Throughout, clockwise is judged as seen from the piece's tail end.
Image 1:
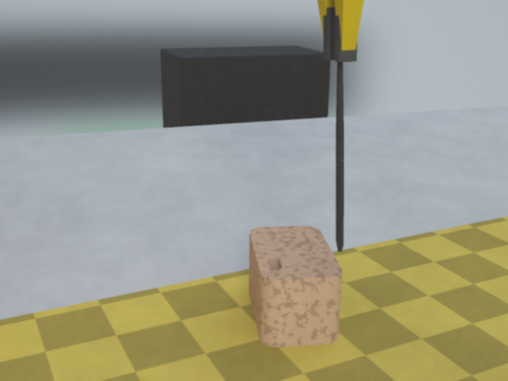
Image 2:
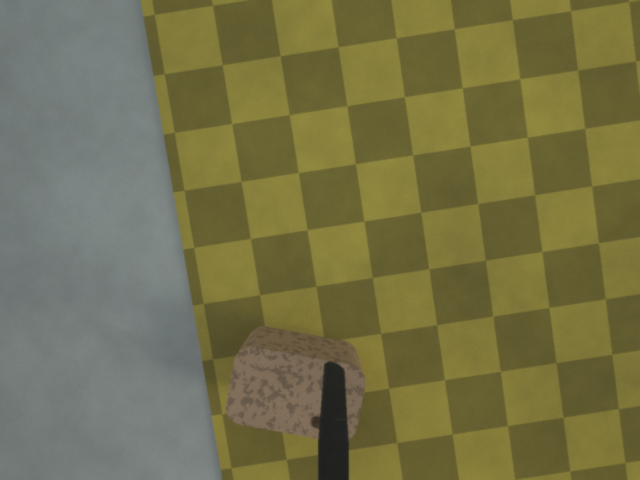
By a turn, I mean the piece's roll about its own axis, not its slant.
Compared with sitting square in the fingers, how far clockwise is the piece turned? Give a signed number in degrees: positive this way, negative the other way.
+21
